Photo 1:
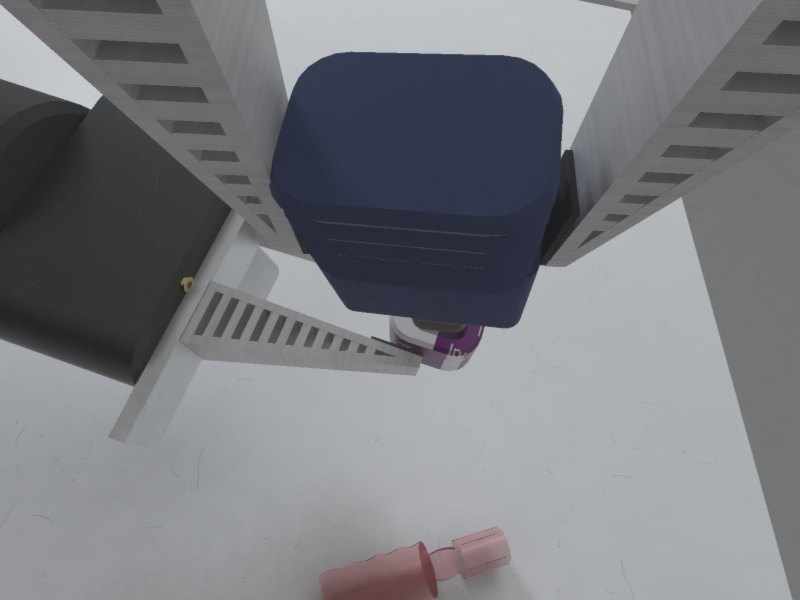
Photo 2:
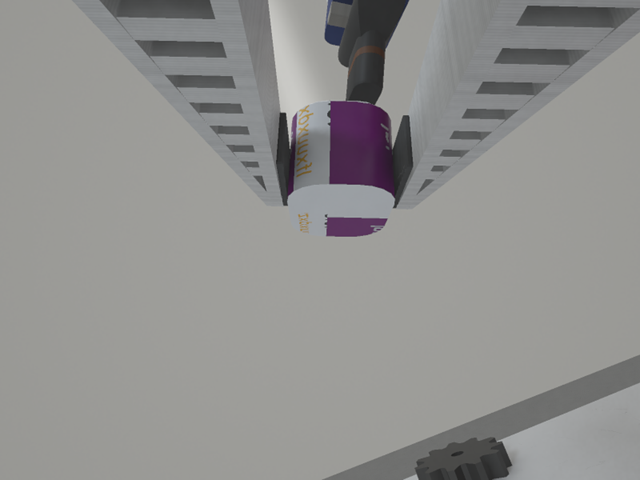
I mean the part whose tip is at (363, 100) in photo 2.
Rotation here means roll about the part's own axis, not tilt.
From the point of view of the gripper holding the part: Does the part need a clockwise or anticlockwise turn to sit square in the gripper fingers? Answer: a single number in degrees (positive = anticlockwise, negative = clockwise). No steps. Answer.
6
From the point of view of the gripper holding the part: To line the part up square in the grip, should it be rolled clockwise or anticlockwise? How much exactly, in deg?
anticlockwise, 6 degrees
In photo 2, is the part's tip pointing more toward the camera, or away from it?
toward
